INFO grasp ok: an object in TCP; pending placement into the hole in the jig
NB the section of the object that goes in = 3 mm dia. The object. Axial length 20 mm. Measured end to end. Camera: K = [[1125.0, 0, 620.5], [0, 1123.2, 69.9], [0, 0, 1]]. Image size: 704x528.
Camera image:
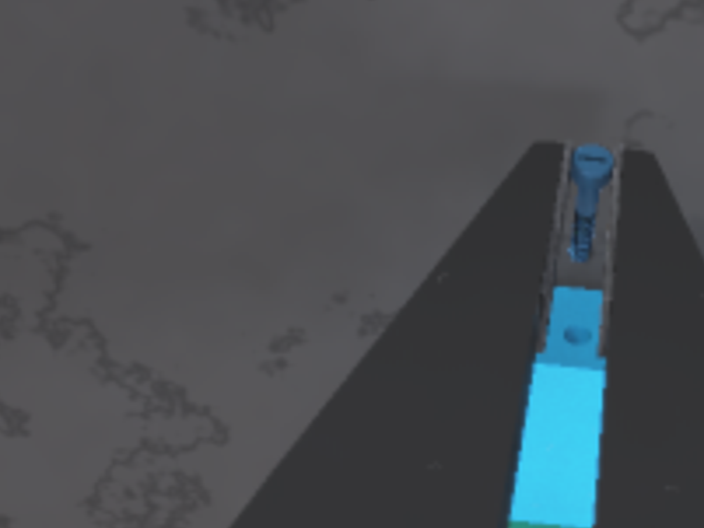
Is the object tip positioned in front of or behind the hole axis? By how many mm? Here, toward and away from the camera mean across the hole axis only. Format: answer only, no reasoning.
In front, 2 mm

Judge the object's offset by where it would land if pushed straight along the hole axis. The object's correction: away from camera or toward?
Away from the camera.

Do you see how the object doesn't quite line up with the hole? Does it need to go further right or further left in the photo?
It needs to go further right.

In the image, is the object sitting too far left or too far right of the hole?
Left

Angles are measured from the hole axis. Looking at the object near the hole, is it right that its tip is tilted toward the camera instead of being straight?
No

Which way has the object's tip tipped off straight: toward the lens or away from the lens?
Away from the lens, by 16.0°.
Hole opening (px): [577, 335]
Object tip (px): [579, 254]
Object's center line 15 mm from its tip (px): [589, 182]
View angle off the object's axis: 39.0°
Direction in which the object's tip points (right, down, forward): [-0.11, 0.74, 0.66]

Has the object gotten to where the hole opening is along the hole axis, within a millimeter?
No
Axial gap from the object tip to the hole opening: 16 mm
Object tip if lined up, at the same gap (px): [587, 248]
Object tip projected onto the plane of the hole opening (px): [569, 342]
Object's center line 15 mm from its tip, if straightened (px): [590, 163]
